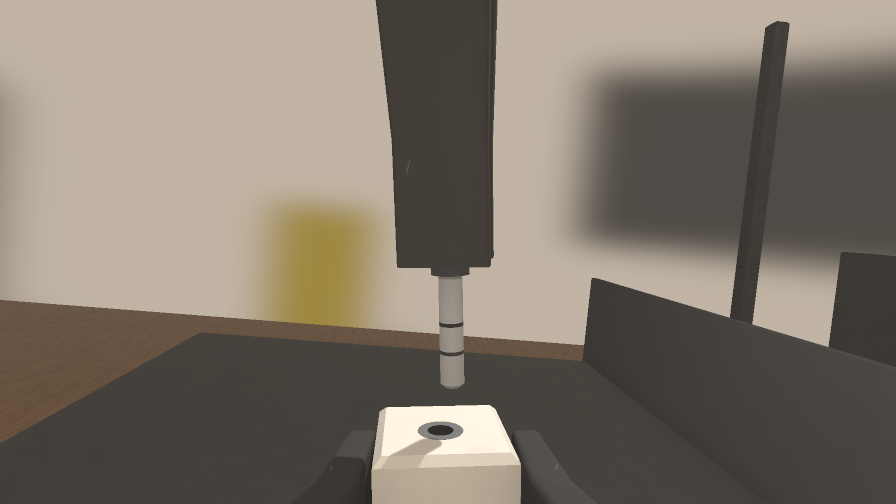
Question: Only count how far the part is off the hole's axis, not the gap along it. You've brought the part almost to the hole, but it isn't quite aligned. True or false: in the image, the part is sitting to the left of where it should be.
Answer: False
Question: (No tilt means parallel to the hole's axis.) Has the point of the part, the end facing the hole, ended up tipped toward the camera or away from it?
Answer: Away from it
